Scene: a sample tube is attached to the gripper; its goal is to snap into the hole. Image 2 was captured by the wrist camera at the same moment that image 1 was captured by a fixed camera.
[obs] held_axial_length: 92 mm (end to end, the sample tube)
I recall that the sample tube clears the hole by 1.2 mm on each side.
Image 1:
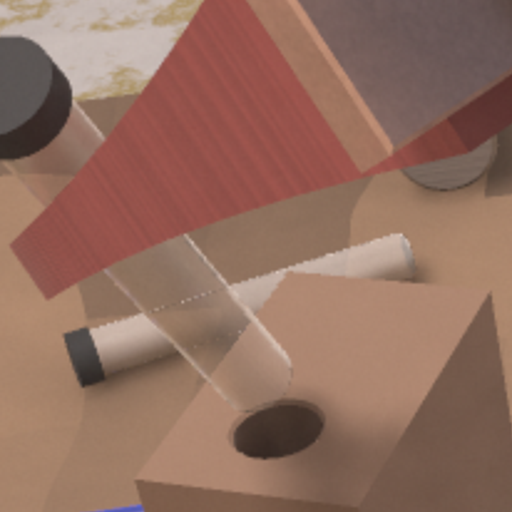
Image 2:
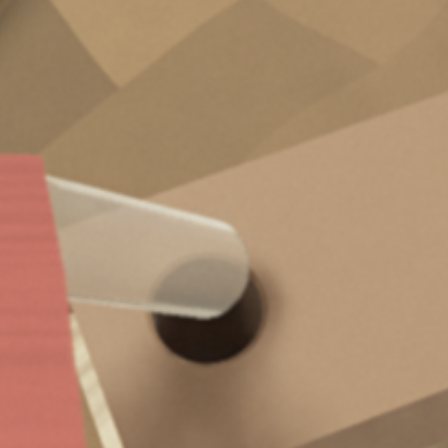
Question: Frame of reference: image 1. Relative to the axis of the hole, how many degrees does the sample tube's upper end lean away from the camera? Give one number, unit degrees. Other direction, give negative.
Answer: -27
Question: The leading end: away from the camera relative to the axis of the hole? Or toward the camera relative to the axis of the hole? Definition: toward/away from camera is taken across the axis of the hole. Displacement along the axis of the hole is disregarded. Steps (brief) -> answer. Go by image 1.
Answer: Image 1: leading end at [258, 379], hole at [277, 428]
Image 2: leading end at [209, 269], hole at [207, 309]
Let g be the gap along the axis, d the offset away from image 1's camera, and s the offset to the right in image 1
s ≈ -1.1 mm
In image 1 it looks 8.4 mm out along the axis: 0.82 g + 0.58 d = 8.4
In image 2 it looks 0.8 mm across the axis (right is positive): 0.68 d + 0.74 s = 0.8
Solving: g = 8.6 mm, d = 2.4 mm
Final answer: Away
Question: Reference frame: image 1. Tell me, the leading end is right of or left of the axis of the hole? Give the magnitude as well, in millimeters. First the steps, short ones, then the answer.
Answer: Leading end at [258, 379], hole at [277, 428]
Gap along the axis ≈ 8.6 mm
Pushed straight in, it lands at [268, 422]
Its miss has a component of 7.1 px left
Scale that way ≈ 6.22 px/mm
Offset = 7.1 / 6.22 = 1.1 mm
Final answer: Left, 1.1 mm
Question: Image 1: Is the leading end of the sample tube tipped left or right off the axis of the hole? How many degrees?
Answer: Right, 15°
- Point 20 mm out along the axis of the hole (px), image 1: [253, 327]
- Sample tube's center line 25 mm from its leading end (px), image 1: [199, 313]
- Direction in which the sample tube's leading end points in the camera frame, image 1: [0.21, 0.40, 0.89]
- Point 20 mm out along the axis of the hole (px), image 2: [202, 258]
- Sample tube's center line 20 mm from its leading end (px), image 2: [122, 252]
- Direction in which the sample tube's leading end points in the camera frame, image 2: [0.45, 0.09, 0.89]
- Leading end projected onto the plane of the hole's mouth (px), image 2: [211, 290]
